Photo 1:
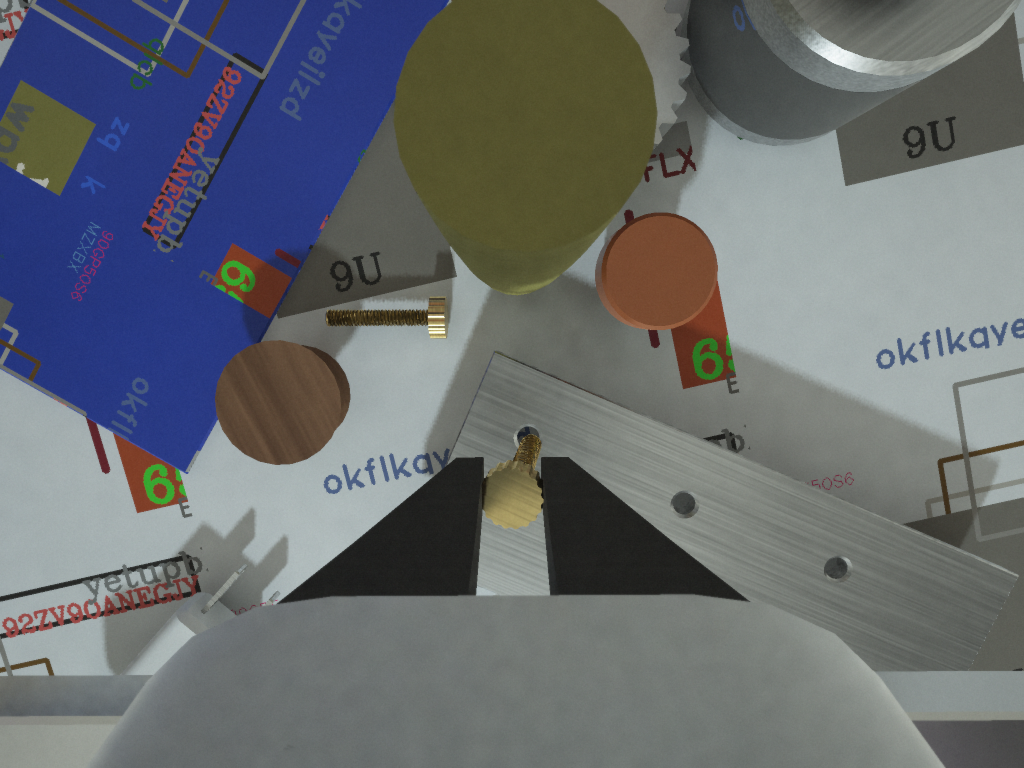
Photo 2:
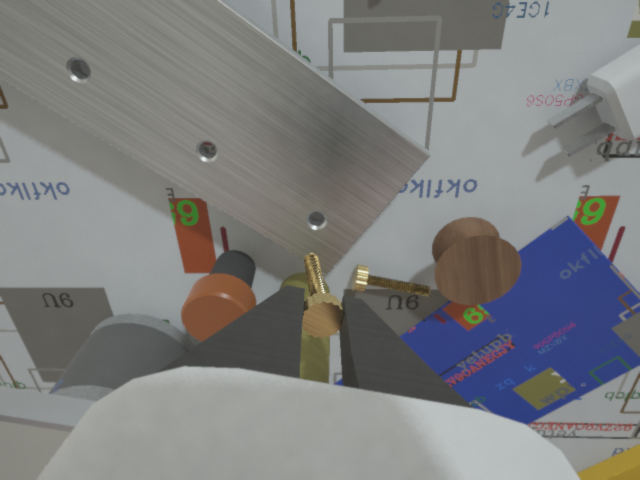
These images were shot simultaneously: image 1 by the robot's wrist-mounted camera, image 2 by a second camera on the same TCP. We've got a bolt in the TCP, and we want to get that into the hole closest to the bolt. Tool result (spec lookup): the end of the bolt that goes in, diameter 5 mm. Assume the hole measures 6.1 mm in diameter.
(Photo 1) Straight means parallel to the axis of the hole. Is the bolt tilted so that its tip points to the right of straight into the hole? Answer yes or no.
yes
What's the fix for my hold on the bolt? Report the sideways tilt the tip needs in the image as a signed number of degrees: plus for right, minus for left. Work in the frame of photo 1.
-8°
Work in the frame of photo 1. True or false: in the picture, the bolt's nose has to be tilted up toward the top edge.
False
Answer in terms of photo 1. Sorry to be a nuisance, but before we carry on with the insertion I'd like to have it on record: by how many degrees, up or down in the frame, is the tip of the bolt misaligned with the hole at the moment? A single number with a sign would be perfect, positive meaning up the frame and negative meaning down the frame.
+6°
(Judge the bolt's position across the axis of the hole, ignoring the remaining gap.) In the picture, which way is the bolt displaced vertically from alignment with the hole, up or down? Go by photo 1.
Up
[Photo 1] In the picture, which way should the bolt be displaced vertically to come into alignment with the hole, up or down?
Down
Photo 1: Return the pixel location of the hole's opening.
(528, 438)
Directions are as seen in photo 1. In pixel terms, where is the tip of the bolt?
(531, 444)
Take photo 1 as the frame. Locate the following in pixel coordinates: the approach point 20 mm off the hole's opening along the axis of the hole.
(530, 454)
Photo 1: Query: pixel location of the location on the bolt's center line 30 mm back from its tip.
(513, 490)
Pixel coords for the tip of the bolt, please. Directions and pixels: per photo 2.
(311, 259)
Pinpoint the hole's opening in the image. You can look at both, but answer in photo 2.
(316, 220)
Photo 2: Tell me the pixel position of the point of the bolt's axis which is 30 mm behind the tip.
(321, 311)
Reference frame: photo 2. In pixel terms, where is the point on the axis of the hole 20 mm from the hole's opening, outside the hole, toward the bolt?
(313, 248)
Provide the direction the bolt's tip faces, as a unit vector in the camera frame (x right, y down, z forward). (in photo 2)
[-0.12, -0.45, 0.89]
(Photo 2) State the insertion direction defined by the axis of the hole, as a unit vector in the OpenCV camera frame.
[0.04, -0.51, 0.86]
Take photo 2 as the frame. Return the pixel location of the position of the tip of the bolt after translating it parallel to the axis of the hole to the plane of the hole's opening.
(314, 226)
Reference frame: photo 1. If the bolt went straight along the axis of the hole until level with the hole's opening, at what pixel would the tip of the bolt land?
(528, 427)
